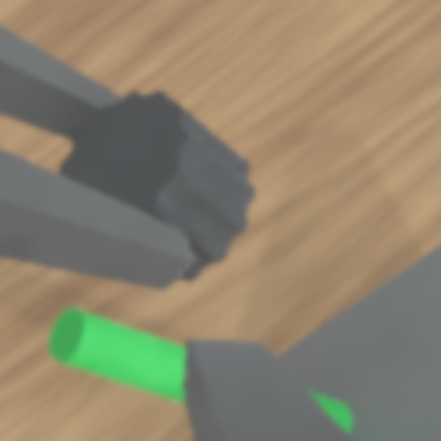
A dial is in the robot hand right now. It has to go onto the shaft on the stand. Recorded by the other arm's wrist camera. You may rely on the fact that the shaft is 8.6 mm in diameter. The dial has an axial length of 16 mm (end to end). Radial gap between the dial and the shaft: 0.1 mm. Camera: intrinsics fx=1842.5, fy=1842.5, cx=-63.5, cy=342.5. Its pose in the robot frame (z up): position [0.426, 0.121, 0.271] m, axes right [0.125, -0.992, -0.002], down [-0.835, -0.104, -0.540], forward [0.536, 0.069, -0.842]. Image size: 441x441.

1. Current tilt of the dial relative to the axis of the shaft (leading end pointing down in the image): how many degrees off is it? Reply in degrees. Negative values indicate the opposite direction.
11
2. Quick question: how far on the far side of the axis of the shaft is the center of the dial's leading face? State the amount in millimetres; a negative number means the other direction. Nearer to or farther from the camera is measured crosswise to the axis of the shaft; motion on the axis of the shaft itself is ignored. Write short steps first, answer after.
Leading end at (188, 215), shaft at (66, 335)
Gap along the axis ≈ 3.2 mm
Pushed straight on, it lands at (205, 222)
Its miss has a component of 90.8 px toward the camera
Scale that way ≈ 4.0 px/mm
Offset = 90.8 / 4.0 = 22.7 mm
So: -22.7
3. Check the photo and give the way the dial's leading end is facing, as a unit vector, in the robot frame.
[0.08, -0.66, -0.75]
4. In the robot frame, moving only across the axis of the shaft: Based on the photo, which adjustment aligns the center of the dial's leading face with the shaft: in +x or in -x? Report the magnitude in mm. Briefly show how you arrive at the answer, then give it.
Move down in the image ≈ 22.5 mm, along [-0.79, 0.25, -0.56]
Move away from the camera ≈ 22.7 mm, along [0.60, 0.54, -0.60]
x: 22.5 × -0.79 + 22.7 × 0.6 = -4.2 mm
So: -x, 4.2 mm
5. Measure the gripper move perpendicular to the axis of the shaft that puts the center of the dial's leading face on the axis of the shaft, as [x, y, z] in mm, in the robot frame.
[-4.2, 17.8, -26.2]
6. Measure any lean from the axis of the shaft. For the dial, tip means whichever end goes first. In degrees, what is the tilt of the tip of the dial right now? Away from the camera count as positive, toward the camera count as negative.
+8°
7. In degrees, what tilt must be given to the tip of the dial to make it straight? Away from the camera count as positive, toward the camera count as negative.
-8°
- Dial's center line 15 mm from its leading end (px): (124, 164)
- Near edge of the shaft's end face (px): (80, 341)
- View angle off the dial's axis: 47 degrees
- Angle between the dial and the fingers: 14 degrees
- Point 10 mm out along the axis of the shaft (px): (13, 317)
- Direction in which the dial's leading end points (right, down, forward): [0.66, 0.41, 0.63]
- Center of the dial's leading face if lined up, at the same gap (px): (49, 329)
